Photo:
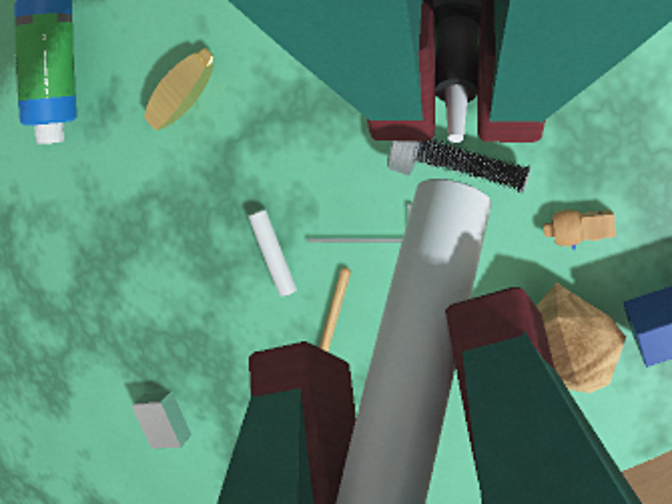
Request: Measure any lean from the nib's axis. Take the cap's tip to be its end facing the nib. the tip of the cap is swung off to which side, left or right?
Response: right

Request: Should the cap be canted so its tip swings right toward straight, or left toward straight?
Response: Left

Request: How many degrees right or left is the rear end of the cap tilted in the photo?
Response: 12.6° left.

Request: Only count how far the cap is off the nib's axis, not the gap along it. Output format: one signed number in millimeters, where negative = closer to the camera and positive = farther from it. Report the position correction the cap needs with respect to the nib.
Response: -1.8

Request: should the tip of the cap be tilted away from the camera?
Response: yes

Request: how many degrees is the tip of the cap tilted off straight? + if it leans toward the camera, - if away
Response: +5.1°

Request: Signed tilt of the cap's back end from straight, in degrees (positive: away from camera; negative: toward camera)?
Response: +5.1°
